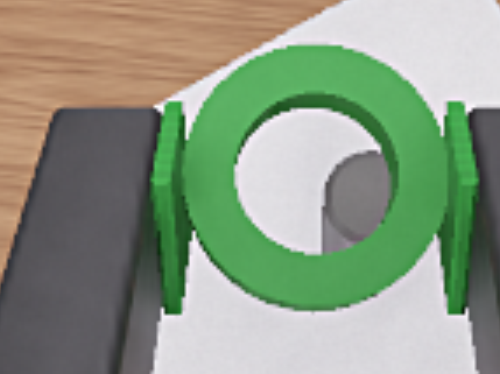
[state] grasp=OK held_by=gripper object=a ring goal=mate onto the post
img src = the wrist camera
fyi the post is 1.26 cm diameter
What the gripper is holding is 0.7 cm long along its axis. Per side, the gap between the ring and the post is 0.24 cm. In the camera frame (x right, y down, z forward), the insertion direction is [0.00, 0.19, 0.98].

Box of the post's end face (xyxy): [331, 157, 411, 236]
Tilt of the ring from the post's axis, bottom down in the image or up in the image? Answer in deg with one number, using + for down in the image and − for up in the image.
0
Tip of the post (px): [371, 196]
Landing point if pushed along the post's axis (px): [312, 217]
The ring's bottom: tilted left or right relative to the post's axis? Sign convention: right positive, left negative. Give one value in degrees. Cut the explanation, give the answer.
-5
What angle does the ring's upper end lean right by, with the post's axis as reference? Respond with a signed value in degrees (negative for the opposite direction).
+5
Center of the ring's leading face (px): [312, 184]
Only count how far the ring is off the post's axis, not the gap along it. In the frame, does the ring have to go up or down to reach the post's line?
It has to go up in the frame.
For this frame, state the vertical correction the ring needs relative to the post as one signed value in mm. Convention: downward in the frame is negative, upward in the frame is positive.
+2.7 mm
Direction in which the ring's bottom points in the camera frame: [-0.08, 0.19, 0.98]
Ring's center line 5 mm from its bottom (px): [316, 175]
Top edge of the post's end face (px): [371, 157]
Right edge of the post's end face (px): [411, 196]
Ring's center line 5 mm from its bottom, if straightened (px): [312, 175]
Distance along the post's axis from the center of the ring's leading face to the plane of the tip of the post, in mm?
Unclear from nearly end-on: probably 13 to 30 mm. A side view would settle it.
